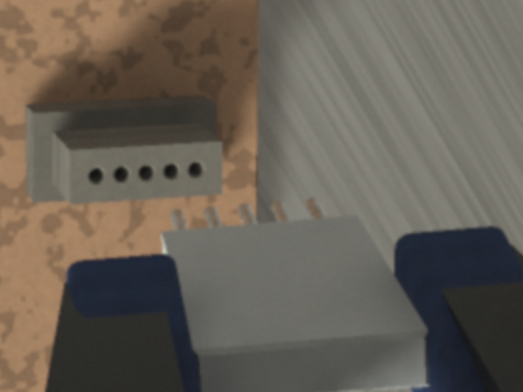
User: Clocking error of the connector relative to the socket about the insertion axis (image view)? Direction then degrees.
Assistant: CCW 5 deg

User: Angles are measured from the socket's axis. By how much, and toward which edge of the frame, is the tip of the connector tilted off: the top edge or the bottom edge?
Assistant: 5° toward the top edge

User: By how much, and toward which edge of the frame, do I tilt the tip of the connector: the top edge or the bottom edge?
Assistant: 5° toward the bottom edge

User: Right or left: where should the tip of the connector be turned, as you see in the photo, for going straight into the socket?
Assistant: left

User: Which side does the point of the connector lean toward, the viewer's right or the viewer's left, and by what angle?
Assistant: The viewer's right, 10°

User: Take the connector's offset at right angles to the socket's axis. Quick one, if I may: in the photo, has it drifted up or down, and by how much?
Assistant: Up, 6.9 mm

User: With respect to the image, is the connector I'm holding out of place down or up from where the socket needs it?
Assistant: up

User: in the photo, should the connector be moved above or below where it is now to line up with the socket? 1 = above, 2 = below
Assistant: 2

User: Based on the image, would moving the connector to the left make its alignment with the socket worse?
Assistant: Yes
